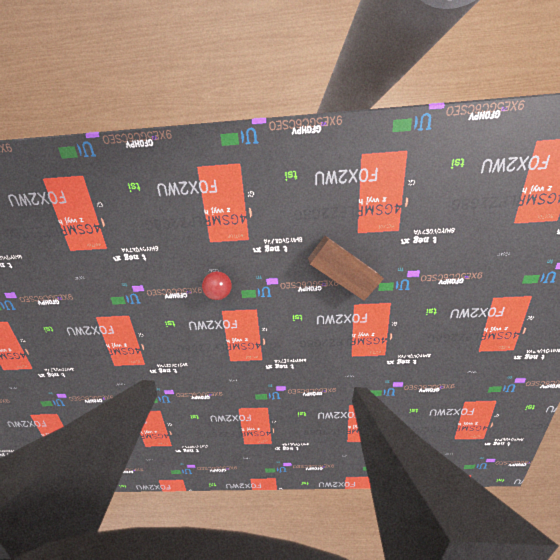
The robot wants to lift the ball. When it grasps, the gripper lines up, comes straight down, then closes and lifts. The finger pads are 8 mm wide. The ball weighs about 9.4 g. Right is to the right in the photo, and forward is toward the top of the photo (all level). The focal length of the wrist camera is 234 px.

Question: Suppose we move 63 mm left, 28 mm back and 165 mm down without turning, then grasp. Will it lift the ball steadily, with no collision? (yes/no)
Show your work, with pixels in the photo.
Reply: Open fingertips: [182, 288] and [251, 289]
Their height above the table: 18 mm
Way in: clear.
The fingers overlap it by 13 mm from their tips.
Width at the pads: 29 mm
Once gripped, the pads press on it about 10° from head-on.
Weight: about 9.4 g
Center of mass: [217, 285], 3 mm horizontally from the middle of where it's gripped
The pads can hold that.
Answer: yes

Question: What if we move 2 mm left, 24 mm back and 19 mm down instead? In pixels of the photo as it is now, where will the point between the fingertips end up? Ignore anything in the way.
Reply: [256, 398]

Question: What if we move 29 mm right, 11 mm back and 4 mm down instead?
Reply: [325, 404]
